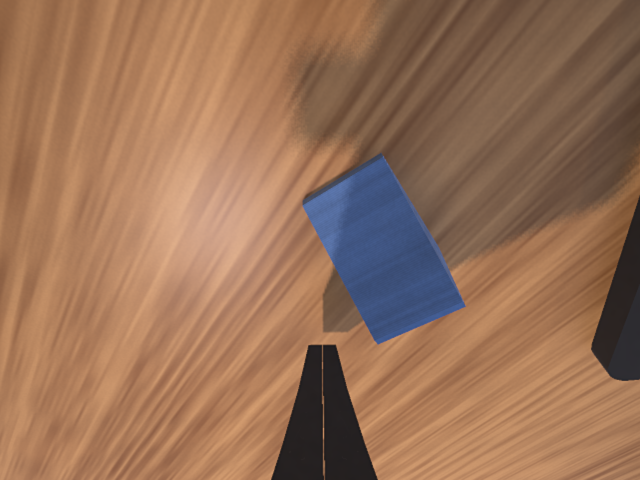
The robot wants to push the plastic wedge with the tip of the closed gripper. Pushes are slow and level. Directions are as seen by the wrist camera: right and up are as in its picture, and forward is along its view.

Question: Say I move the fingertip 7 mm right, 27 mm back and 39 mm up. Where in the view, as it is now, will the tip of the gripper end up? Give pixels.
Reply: [351, 238]

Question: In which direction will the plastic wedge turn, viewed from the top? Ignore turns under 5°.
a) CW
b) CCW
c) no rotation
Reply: a

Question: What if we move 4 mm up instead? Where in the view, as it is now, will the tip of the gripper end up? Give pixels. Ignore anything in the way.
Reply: [322, 346]

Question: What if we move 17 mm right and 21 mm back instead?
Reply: [385, 382]
